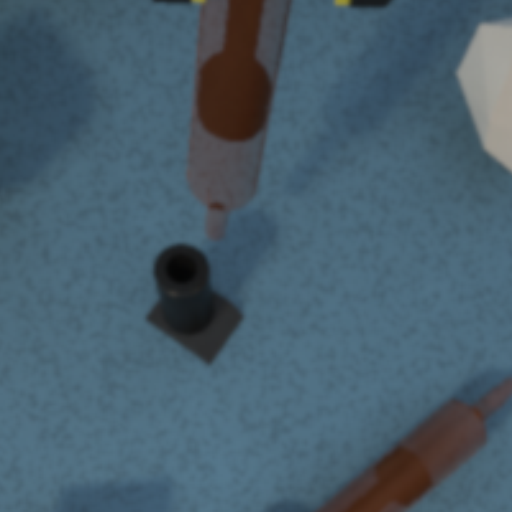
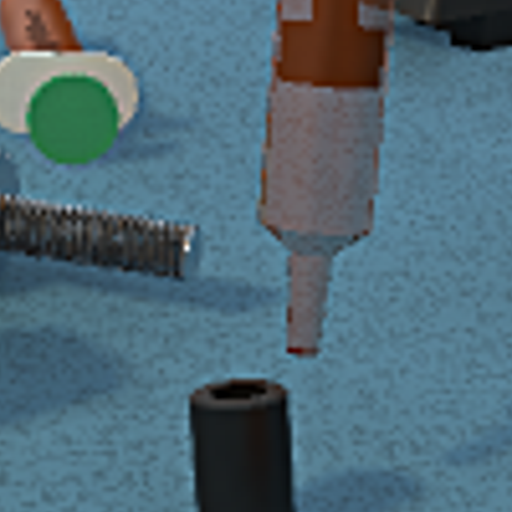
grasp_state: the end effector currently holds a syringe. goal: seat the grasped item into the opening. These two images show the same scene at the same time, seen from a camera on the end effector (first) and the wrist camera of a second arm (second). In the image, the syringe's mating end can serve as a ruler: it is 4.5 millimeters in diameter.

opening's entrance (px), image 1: (181, 268)
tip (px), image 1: (215, 232)
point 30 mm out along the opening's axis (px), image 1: (163, 165)
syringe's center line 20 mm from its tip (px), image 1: (225, 154)
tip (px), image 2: (302, 352)
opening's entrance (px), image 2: (238, 391)
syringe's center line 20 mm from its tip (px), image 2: (320, 168)
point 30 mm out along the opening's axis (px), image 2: (219, 112)
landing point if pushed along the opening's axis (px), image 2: (303, 374)
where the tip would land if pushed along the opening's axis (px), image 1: (216, 240)
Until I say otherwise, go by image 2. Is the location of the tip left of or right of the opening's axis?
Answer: right
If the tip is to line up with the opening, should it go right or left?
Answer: left
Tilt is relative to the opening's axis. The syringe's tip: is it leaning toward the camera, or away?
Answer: toward
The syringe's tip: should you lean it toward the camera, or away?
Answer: away
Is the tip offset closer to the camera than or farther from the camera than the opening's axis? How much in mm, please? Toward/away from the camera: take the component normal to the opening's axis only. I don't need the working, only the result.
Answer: 5.2 mm farther
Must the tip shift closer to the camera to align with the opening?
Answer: yes
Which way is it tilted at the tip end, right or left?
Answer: left
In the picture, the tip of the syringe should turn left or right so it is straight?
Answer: right
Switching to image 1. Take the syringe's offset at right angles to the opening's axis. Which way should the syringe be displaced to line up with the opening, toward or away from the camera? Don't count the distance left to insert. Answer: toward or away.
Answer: toward
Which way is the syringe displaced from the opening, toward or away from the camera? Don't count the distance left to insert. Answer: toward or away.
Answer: away
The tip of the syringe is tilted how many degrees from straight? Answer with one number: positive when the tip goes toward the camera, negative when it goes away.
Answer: +3.6°
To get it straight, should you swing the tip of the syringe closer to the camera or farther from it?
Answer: farther
